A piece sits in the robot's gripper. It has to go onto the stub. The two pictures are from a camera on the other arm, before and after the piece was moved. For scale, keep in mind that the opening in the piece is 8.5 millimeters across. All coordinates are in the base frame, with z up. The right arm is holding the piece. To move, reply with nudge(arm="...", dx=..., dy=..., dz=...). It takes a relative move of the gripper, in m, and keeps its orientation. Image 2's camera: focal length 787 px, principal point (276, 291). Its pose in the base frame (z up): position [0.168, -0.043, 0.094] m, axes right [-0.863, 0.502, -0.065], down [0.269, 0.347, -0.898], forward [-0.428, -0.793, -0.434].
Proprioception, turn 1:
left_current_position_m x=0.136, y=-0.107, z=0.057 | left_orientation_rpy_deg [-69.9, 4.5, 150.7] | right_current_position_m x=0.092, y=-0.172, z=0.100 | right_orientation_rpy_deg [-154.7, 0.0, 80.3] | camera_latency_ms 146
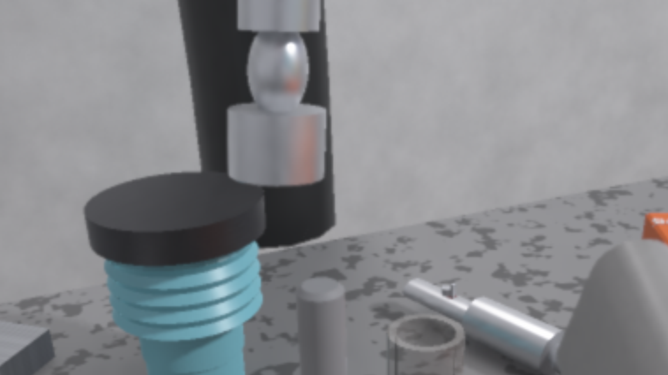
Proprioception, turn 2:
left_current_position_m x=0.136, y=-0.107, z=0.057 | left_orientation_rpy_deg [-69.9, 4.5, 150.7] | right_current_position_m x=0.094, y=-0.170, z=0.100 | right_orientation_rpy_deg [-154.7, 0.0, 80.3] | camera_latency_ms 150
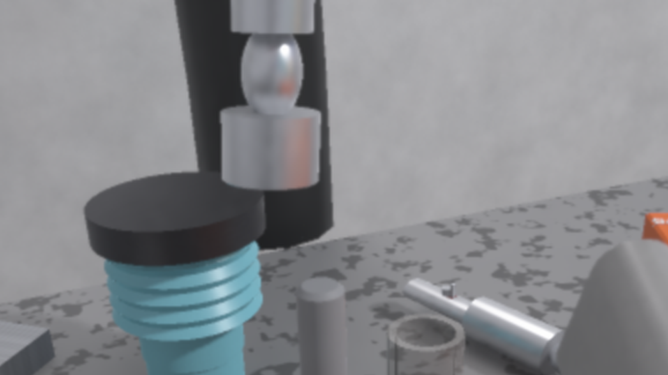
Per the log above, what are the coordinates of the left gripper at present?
x=0.136, y=-0.107, z=0.057
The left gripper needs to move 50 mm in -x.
nudge(arm="left", dx=-0.050, dy=0.000, dz=0.000)
